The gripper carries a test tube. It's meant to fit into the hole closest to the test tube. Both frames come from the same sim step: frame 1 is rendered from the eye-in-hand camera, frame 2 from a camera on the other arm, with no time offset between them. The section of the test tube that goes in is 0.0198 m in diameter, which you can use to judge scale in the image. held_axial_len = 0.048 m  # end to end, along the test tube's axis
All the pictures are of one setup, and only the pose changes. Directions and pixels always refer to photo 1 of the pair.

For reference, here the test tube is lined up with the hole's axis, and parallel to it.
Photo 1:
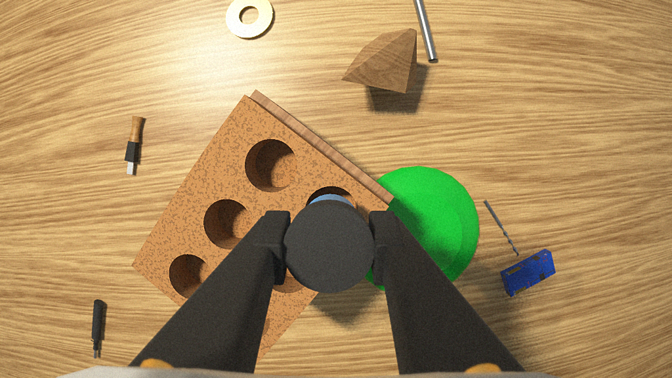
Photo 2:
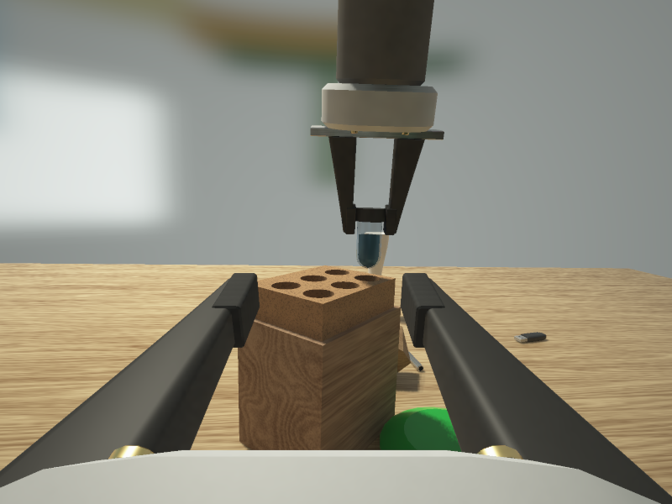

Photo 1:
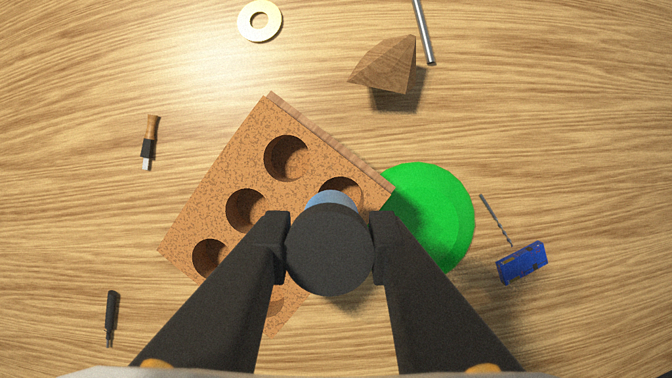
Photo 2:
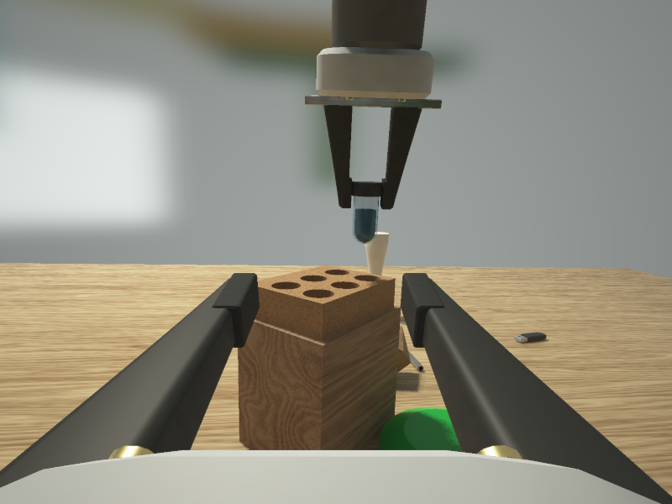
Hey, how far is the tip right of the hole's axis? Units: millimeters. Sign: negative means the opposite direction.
-3.8
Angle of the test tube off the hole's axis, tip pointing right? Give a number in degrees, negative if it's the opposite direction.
0
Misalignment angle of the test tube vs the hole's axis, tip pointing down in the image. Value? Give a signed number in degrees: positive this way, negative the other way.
-4
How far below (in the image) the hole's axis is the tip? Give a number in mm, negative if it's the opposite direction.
0.0
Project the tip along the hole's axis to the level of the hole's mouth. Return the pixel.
(332, 200)
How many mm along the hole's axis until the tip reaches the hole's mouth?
28.7 mm
